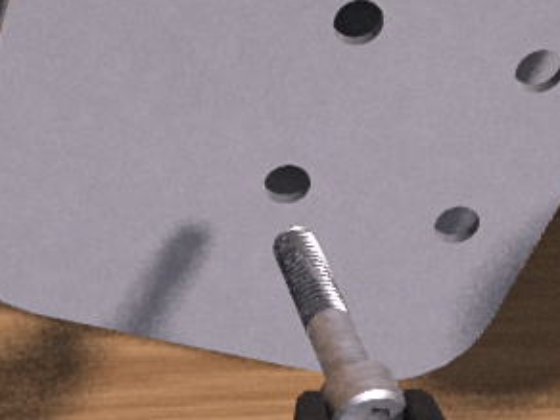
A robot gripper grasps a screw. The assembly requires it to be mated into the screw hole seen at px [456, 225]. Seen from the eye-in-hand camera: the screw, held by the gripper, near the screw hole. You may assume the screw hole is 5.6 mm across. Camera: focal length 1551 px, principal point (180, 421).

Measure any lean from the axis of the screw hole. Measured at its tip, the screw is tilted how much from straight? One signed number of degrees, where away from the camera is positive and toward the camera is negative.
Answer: -5°

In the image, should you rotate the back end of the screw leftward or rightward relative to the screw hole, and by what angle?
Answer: Leftward, 9°

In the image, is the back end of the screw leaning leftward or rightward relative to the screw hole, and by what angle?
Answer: Rightward, 9°

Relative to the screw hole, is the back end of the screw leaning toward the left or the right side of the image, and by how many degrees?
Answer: Toward the right side, 9 degrees

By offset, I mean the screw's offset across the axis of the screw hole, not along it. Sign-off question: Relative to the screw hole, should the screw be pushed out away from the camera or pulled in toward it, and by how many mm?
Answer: Out away from the camera, 18.7 mm

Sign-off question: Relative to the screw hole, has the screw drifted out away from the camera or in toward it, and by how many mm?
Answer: In toward the camera, 18.7 mm

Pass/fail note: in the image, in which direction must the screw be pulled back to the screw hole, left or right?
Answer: Right
